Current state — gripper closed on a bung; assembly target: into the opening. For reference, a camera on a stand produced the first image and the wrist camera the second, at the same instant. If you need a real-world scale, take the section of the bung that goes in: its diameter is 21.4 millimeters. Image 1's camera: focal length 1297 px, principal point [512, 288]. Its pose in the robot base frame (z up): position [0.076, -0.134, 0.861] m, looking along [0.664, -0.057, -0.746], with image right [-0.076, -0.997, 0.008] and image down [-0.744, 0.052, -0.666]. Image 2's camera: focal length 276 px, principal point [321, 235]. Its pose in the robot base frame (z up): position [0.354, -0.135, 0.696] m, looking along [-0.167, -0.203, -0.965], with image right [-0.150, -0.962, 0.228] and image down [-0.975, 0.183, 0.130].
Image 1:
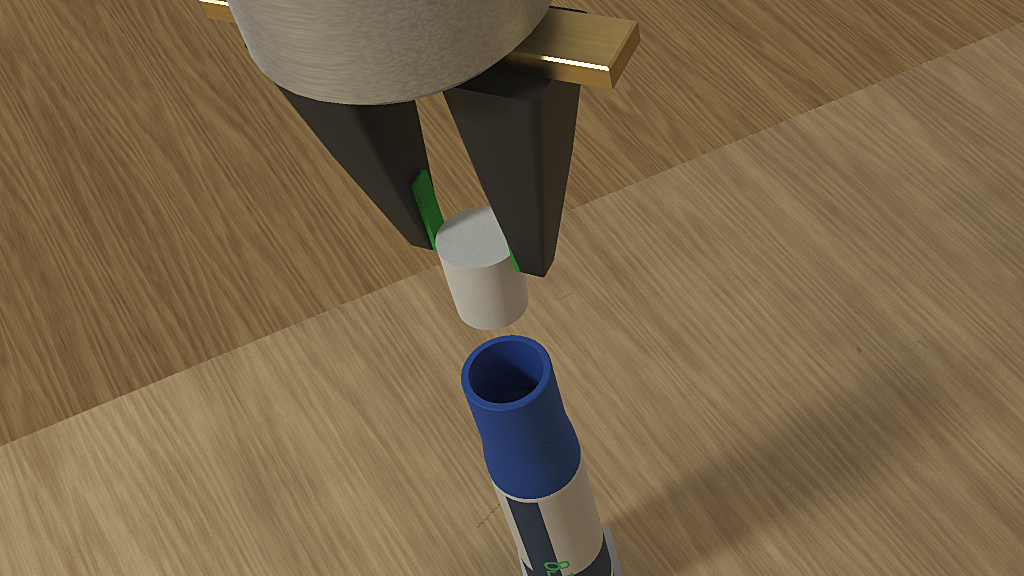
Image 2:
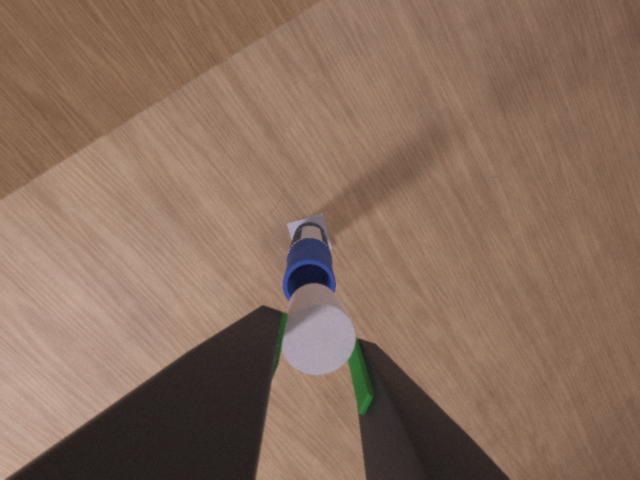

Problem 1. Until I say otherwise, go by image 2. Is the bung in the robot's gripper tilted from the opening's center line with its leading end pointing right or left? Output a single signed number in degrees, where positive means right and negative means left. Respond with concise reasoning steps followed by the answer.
Leading end at [313, 307]
20 mm back along its center line: [317, 331]
If it were straight, that would be at [314, 334]
The difference has a component of 3.0 px right
At about 3.09 px/mm, that's 3.0 / 3.09 = 1.0 mm
Its rear end leans asin(1.0 / 20) = 3° that way, so its leading end points left
Final answer: -3

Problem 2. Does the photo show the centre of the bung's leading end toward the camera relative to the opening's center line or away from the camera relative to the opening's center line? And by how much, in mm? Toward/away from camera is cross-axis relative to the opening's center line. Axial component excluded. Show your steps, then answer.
Image 2: leading end at [313, 307], opening at [309, 285]
Image 1: leading end at [492, 302], opening at [505, 371]
Let g be the gap along the axis, d the offset away from image 2's camera, and s the offset to the right in image 2
s ≈ 1.9 mm
In image 2 it looks 8.6 mm out along the axis: 0.35 g + 0.93 d - 0.02 s = 8.6
In image 1 it looks 19.0 mm out along the axis: 0.61 g - 0.75 d - 0.25 s = 19.0
Solving: g = 29.6 mm, d = -1.9 mm
Final answer: Toward, 1.9 mm

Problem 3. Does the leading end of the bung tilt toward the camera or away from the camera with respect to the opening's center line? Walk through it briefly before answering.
Leading end at [313, 307]
20 mm back along its center line: [317, 331]
If it were straight, that would be at [314, 334]
The difference has a component of 3.2 px toward the camera
At about 2.84 px/mm, that's 3.2 / 2.84 = 1.1 mm
Its rear end leans asin(1.1 / 20) = 3° that way, so its leading end points away from the camera
Final answer: Away

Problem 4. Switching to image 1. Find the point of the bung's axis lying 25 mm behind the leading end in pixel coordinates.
[478, 238]

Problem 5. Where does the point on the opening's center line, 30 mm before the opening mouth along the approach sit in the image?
[485, 307]

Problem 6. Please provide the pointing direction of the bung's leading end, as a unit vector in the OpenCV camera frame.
[0.13, 0.67, 0.73]

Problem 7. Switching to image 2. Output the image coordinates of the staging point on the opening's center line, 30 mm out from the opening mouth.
[308, 312]

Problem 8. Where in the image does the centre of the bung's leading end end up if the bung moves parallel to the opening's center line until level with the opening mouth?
[312, 281]

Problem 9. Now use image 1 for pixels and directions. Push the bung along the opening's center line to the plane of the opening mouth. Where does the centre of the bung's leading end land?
[512, 365]

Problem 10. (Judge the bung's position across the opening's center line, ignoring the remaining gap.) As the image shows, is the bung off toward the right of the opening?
Yes

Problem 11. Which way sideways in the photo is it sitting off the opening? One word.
right
